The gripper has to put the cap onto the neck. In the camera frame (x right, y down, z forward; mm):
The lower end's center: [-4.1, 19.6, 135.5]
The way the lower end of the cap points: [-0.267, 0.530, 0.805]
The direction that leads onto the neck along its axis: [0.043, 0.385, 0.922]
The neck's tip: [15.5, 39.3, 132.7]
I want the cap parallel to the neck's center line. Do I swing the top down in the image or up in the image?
down

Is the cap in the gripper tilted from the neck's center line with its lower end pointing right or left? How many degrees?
18° left

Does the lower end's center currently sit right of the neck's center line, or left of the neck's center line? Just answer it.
left

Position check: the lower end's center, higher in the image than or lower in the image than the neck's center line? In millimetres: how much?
19.2 mm higher
